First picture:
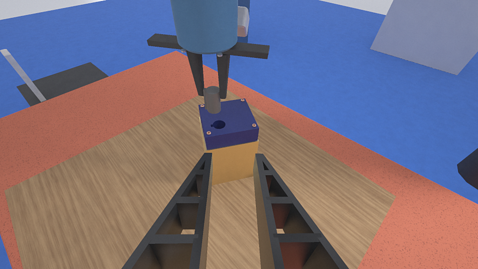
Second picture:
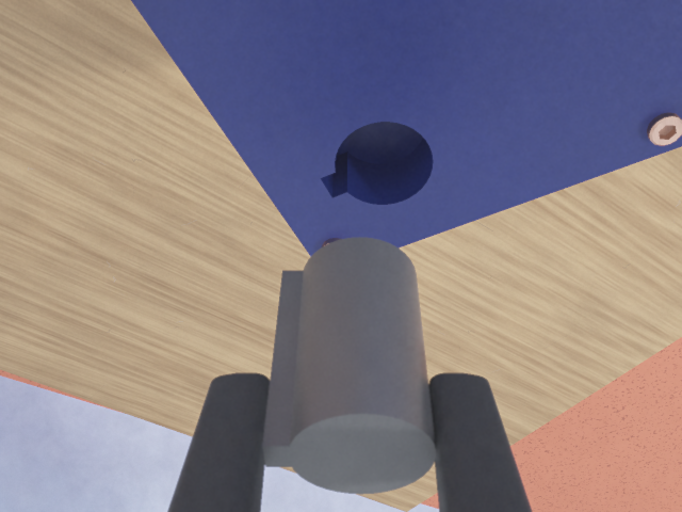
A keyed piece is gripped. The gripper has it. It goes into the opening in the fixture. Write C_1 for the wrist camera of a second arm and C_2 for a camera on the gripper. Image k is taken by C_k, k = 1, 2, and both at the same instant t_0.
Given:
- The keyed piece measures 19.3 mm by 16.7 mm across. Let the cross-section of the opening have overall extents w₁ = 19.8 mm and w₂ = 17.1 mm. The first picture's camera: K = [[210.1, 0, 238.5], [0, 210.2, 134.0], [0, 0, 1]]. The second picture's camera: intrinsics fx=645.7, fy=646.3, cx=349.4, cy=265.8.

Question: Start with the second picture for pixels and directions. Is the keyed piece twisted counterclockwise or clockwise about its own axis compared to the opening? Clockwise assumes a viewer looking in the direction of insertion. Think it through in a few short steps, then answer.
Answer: Across its leading end, its midline runs from (292, 281) to (425, 281)
Matched to the opening, that would run from (300, 301) to (421, 259)
So it's rolled about 26° clockwise
Answer: clockwise

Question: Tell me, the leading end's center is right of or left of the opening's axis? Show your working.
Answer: Leading end at (359, 281), opening at (383, 165)
Gap along the axis ≈ 26.8 mm
Pushed straight in, it lands at (357, 175)
Its miss has a component of 26.6 px left
Scale that way ≈ 5.72 px/mm
Offset = 26.6 / 5.72 = 4.7 mm
Answer: left

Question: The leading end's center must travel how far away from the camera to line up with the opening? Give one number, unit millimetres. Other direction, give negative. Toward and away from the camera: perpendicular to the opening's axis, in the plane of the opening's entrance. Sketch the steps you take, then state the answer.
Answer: The second picture: leading end at (359, 281), opening at (383, 165)
The first picture: leading end at (214, 109), opening at (219, 124)
Let g be the gap along the axis, d the offset away from the second picture's camera, and s the offset to the right in the second picture
s ≈ -4.6 mm
In the second picture it looks 16.3 mm out along the axis: 0.55 g + 0.83 d + 0.03 s = 16.3
In the first picture it looks 19.0 mm out along the axis: 0.73 g - 0.67 d - 0.16 s = 19.0
Solving: g = 26.9 mm, d = 2.0 mm
Answer: -2.0
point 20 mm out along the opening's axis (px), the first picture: (218, 113)
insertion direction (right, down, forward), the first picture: [-0.03, 0.69, 0.72]
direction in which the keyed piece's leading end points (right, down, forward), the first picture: [-0.03, 0.69, 0.72]
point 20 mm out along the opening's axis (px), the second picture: (388, 239)
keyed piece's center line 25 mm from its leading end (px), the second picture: (361, 429)
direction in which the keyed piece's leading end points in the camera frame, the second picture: [0.00, -0.67, 0.74]
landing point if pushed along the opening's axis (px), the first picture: (215, 125)

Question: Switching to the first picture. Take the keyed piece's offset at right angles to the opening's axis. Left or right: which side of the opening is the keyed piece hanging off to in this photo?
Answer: left

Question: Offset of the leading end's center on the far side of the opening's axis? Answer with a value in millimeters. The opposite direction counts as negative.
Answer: -0.7

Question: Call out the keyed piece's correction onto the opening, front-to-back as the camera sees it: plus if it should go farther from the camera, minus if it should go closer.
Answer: +0.7 mm
